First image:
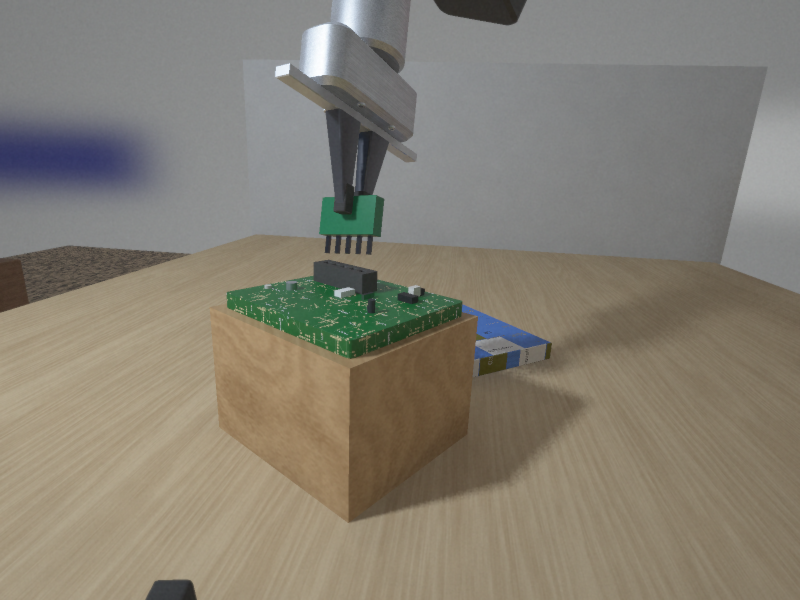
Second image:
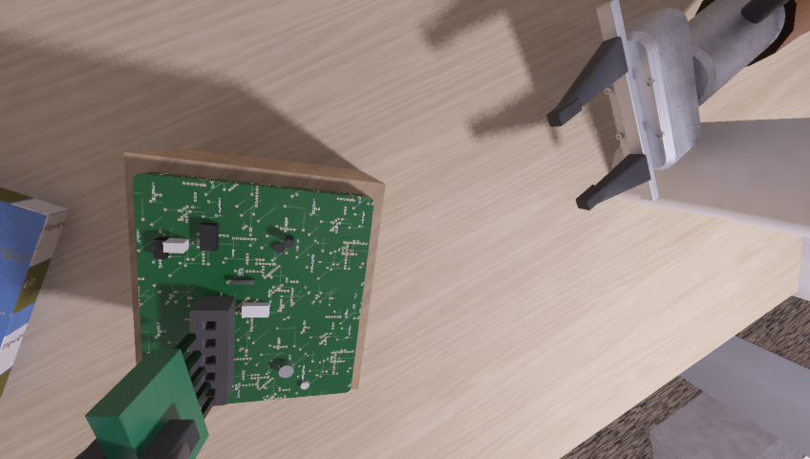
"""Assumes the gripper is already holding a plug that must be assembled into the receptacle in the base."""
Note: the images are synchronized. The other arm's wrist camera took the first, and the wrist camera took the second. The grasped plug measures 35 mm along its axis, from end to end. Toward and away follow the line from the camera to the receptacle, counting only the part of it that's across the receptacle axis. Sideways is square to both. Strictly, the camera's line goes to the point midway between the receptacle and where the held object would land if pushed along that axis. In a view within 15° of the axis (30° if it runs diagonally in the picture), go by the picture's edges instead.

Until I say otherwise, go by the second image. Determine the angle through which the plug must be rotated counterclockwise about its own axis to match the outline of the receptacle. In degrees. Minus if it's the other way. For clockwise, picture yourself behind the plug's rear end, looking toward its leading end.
-9

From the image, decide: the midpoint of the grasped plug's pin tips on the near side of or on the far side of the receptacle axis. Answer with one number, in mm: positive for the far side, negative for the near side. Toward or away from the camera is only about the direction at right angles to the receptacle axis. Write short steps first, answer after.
The second image: leading end at (202, 369), receptacle at (209, 360)
The first image: leading end at (347, 253), receptacle at (344, 266)
Let g be the gap along the axis, d the offset away from the second image's camera, and s the offset to the right in the second image
s ≈ -0.9 mm
In the second image it looks 3.2 mm out along the axis: 0.61 g + 0.79 d = 3.2
In the first image it looks 7.9 mm out along the axis: 0.98 g + 0.19 d - 0.08 s = 7.9
Solving: g = 8.5 mm, d = -2.5 mm
Answer: -2.5

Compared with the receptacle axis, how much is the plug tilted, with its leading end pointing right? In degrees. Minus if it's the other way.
+11

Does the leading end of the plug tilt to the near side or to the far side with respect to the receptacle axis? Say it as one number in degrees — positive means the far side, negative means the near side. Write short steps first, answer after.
If it were straight, the plug would be seen about 39° from end-on
It's seen about 53° from end-on
Its rear end leans 53 - 39 = 14° to the far side, so its leading end points to the near side
Answer: -14
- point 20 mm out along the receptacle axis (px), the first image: (344, 234)
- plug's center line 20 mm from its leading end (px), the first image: (350, 221)
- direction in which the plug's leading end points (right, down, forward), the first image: [-0.10, 1.00, -0.01]
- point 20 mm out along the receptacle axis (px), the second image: (192, 397)
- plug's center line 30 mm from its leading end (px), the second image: (141, 449)
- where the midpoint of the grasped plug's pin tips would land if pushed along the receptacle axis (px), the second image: (209, 355)
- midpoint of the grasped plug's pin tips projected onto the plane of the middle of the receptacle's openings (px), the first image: (347, 267)
